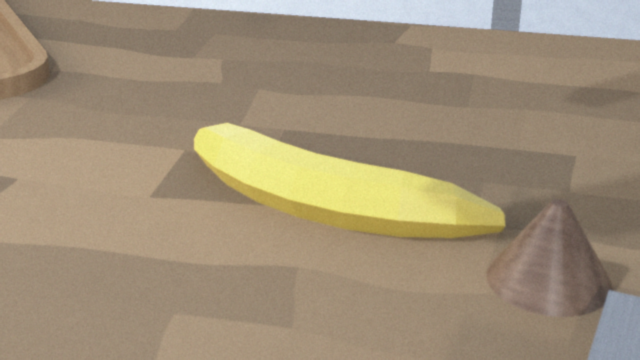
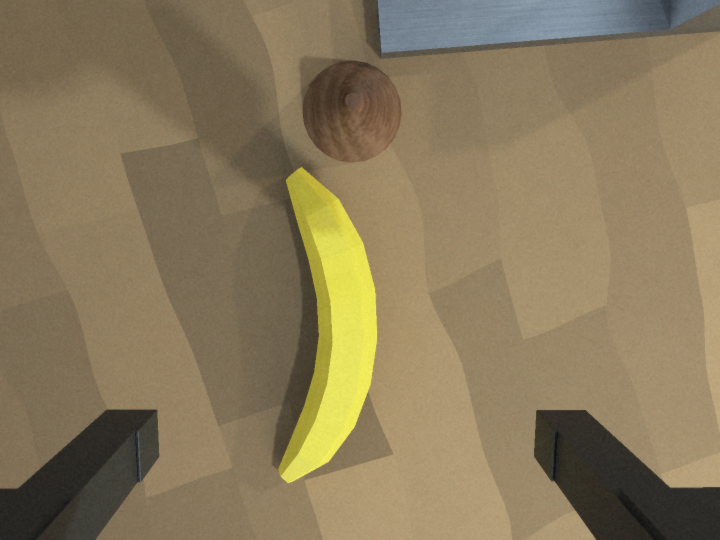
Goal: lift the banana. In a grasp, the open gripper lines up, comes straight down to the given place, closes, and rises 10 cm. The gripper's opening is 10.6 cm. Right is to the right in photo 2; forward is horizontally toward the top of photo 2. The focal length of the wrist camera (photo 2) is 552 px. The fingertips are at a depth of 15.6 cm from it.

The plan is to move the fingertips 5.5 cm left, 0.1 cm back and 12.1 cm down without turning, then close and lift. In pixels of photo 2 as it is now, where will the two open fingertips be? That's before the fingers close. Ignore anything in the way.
(131, 331) and (345, 332)

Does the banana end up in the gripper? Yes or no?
No

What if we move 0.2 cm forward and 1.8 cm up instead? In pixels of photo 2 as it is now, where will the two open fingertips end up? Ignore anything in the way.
(133, 456) and (558, 456)

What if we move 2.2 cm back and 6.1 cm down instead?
(214, 420) and (481, 420)

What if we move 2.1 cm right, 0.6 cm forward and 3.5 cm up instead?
(199, 473) and (682, 472)

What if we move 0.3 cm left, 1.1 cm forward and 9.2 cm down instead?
(221, 319) and (460, 320)
